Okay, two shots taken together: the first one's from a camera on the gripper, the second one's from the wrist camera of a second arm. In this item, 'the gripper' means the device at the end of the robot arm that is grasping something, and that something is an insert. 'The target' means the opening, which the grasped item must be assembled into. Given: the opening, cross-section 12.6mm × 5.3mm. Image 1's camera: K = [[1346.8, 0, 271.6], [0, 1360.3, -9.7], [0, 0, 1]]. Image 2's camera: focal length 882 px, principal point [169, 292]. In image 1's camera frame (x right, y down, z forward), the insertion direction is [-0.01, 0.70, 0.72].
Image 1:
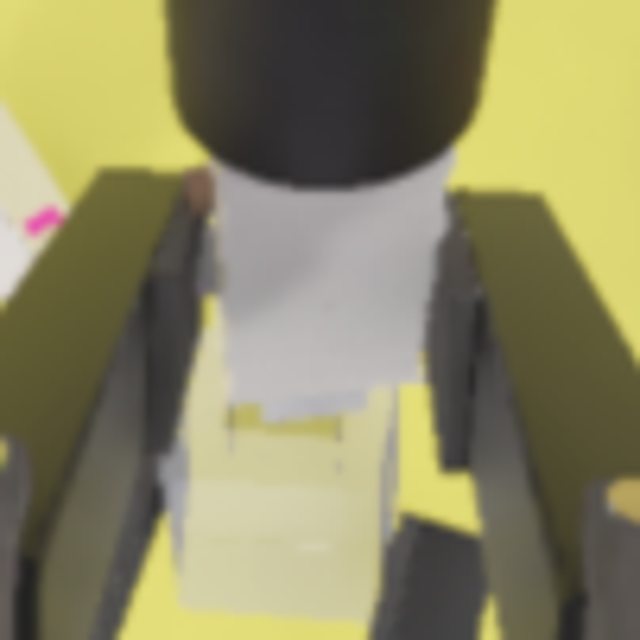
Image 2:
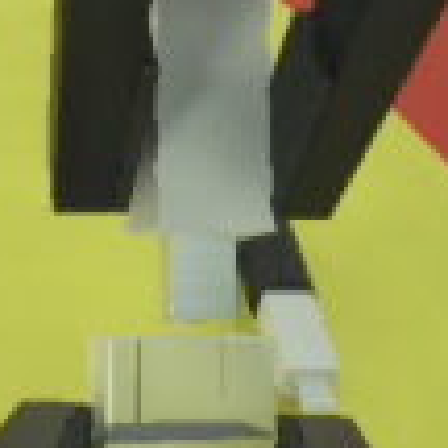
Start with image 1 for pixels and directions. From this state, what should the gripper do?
Turn the insert 11.4 degrees clockwise, as seen from its rear end. Shift the insert 3.0 mm to the left and 0.6 mm away from the viewer. Then guide it straight in.
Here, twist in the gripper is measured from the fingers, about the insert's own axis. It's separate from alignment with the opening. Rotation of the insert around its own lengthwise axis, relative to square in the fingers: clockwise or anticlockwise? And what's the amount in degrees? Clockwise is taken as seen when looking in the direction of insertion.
11.4 degrees anticlockwise
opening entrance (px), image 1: [284, 406]
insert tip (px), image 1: [312, 401]
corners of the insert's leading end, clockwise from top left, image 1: [262, 392], [357, 380], [363, 410], [266, 422]
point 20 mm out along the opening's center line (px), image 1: [287, 308]
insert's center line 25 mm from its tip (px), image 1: [318, 265]
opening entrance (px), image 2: [179, 336]
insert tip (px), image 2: [199, 320]
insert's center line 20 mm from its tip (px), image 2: [197, 188]
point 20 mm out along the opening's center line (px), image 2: [179, 204]
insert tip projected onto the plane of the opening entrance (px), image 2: [199, 336]
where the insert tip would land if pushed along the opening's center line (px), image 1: [311, 412]
